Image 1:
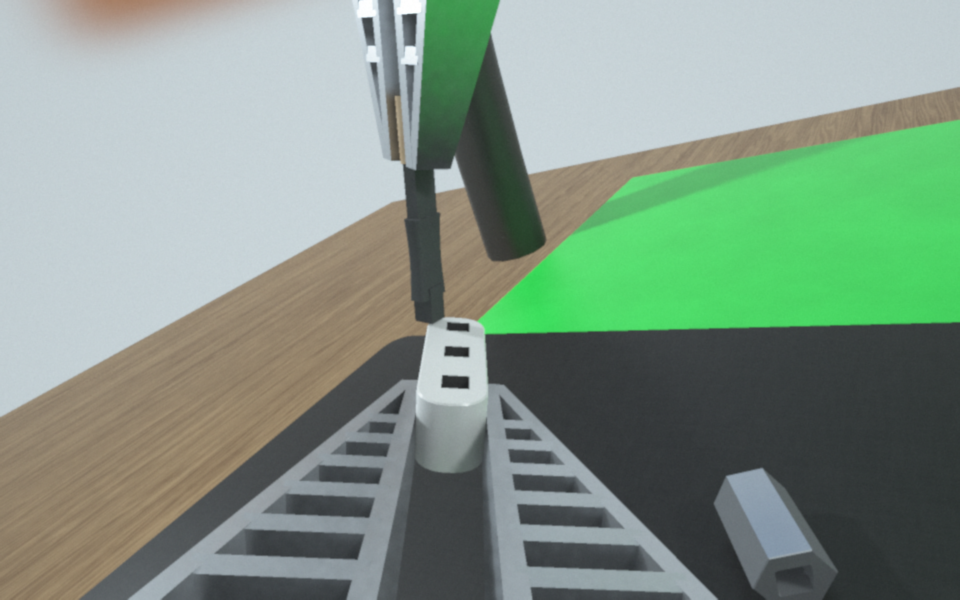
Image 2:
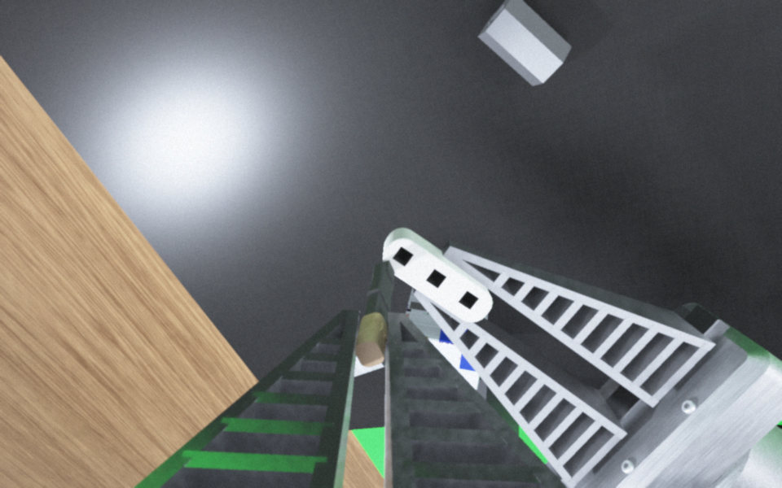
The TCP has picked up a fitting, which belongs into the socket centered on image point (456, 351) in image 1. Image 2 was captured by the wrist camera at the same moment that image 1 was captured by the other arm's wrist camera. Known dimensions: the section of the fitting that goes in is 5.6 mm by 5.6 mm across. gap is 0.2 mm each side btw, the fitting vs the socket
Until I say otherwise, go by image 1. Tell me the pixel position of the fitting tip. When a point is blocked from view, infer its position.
(430, 319)
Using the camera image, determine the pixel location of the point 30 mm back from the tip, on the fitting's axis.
(421, 207)
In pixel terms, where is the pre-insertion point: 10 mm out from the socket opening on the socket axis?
(459, 312)
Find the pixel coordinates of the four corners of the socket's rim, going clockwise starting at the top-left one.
(444, 345), (469, 347), (469, 357), (443, 356)
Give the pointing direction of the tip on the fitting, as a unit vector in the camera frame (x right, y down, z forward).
[0.04, 0.94, 0.34]
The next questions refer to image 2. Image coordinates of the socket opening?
(436, 278)
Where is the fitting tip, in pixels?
(385, 268)
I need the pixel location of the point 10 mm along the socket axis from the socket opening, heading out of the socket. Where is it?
(438, 288)
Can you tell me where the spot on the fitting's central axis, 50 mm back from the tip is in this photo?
(371, 341)
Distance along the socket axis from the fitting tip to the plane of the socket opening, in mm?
0.5 mm
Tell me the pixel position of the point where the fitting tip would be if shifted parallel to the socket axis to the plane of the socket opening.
(385, 267)
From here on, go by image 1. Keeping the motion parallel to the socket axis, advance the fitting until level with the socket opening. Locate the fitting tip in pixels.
(430, 321)
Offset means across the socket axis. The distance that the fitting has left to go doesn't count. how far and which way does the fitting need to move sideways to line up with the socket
7.1 mm right
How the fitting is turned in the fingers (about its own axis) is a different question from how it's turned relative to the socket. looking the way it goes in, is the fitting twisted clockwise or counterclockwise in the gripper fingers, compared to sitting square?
counterclockwise
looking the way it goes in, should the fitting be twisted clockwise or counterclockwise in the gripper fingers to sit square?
clockwise
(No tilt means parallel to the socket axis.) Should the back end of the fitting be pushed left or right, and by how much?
Right, 6°
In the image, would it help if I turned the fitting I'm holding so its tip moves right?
No
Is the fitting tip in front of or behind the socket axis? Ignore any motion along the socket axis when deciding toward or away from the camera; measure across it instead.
behind
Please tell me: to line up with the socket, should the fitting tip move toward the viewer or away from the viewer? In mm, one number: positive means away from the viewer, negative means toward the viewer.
-18.6
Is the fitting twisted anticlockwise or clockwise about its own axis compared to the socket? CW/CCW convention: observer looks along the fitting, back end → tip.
clockwise
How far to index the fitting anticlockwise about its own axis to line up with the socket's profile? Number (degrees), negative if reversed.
32
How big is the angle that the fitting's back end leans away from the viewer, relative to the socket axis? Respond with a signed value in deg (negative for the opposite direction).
0
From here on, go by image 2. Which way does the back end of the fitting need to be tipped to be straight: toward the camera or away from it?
The back end needs to be tipped toward the camera.
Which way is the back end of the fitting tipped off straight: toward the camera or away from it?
The back end is tipped away from the camera.
